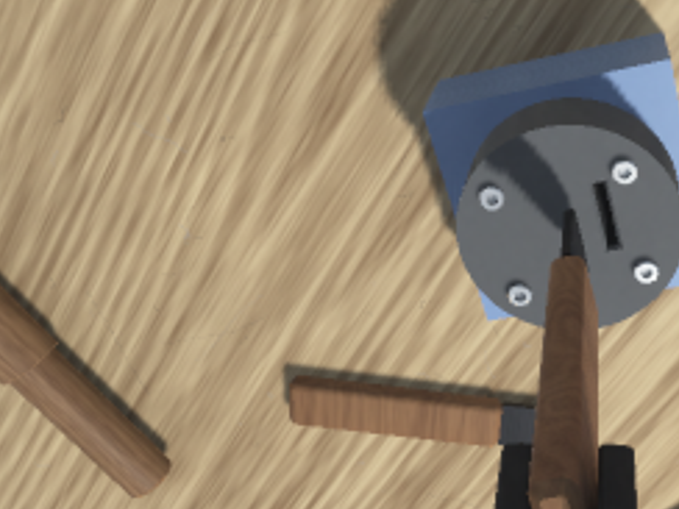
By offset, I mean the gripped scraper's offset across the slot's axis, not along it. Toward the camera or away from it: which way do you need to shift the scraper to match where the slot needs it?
Toward
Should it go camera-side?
Yes.
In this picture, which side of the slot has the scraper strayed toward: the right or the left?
It has strayed toward the left.
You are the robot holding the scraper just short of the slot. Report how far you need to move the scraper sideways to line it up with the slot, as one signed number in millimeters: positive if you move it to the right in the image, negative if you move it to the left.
+7.6 mm
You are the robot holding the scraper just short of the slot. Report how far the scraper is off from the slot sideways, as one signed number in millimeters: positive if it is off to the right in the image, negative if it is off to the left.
-7.6 mm
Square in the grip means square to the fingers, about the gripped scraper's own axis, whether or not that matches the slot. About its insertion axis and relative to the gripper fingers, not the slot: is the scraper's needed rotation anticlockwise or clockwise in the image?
clockwise
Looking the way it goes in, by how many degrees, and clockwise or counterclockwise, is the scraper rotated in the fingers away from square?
It's rotated 13° counterclockwise away from square.
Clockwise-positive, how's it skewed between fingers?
-13°
